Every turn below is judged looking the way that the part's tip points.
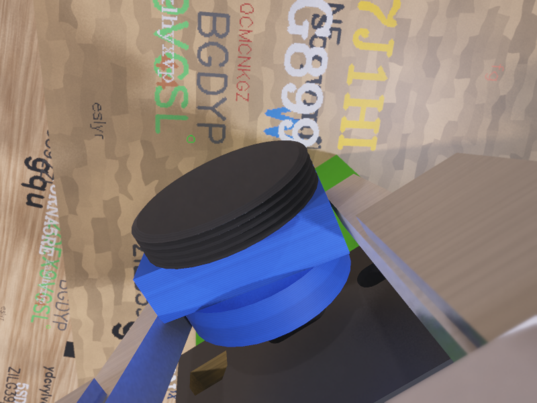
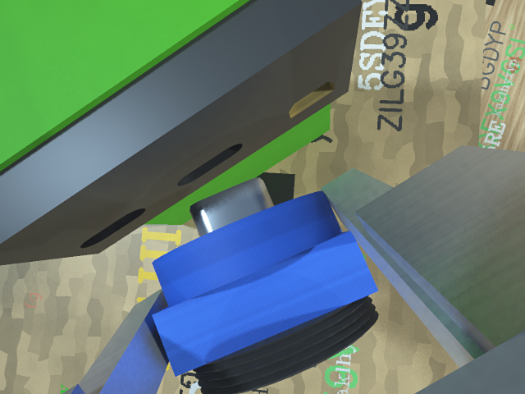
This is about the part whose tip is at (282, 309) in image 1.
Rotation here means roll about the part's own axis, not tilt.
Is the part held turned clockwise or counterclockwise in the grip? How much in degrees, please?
6° clockwise
